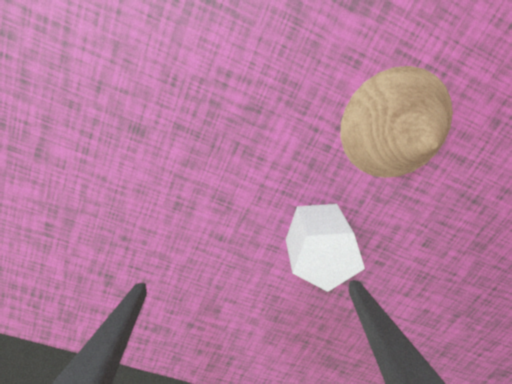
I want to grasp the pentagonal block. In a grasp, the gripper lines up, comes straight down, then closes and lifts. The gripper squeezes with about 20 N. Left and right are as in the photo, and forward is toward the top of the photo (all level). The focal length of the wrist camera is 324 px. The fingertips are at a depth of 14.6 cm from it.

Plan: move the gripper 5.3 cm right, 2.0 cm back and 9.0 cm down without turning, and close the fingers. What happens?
It's held firmly, and lifts cleanly.
